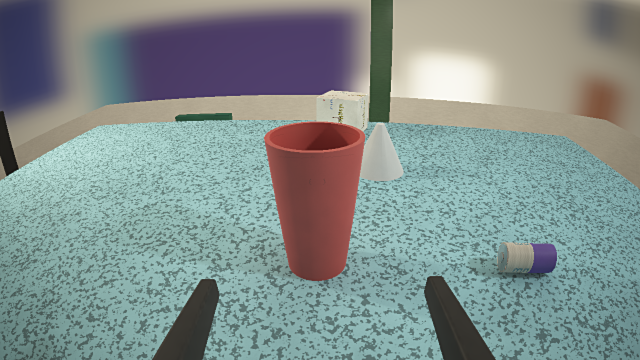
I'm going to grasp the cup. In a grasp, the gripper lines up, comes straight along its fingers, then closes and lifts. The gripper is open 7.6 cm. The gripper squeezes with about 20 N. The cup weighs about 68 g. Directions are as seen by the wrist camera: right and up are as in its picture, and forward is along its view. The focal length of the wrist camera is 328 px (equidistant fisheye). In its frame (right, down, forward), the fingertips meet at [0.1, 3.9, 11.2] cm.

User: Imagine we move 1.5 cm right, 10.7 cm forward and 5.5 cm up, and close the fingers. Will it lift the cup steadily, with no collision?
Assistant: No.

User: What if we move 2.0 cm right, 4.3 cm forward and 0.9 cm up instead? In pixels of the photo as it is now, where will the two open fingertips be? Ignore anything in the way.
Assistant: [282, 242] and [436, 238]

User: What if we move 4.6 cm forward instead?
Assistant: [244, 258] and [397, 256]
